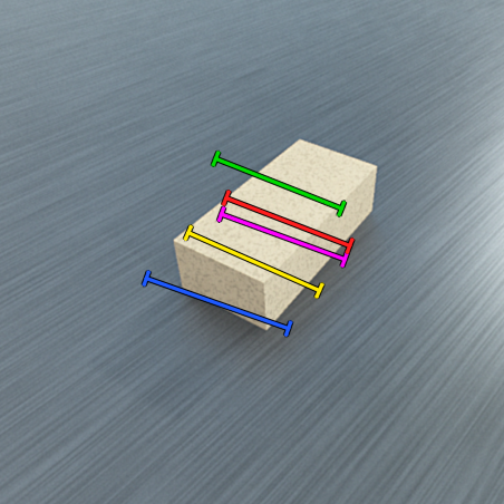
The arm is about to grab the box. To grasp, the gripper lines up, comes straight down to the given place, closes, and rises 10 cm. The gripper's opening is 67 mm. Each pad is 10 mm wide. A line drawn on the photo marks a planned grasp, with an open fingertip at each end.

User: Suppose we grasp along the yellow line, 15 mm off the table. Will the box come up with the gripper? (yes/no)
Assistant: yes
